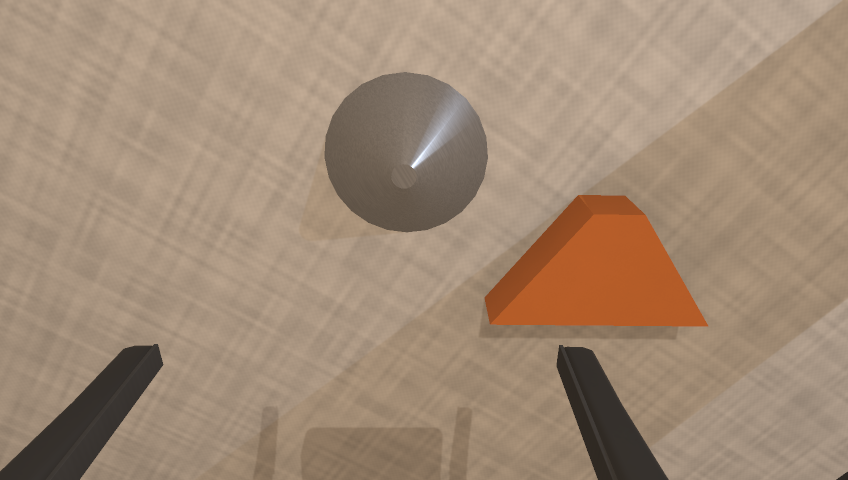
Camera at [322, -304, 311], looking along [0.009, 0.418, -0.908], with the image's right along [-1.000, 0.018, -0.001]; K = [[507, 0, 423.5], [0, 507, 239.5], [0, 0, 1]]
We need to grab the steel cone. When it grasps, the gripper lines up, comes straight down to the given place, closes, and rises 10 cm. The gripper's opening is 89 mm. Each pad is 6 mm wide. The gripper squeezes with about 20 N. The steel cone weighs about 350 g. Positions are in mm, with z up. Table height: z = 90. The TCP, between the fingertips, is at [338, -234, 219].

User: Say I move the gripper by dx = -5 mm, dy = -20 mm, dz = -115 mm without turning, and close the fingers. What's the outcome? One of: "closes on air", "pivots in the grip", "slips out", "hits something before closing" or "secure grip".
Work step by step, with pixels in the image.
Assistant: Open fingertips: [292, 142] and [507, 143]
Their height above the table: 14 mm
Way in: clear.
The fingers overlap it by 12 mm from their tips.
They meet a corner or a slope.
That's too steep for friction to hold.
Answer: slips out

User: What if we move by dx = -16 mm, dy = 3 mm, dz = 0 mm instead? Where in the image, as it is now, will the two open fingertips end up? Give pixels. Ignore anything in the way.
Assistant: [236, 365] and [628, 366]

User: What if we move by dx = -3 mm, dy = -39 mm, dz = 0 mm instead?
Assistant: [127, 186] and [590, 187]

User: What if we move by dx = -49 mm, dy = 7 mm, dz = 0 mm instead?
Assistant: [381, 376] and [768, 377]

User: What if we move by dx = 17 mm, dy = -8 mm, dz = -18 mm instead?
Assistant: [122, 284] and [476, 285]
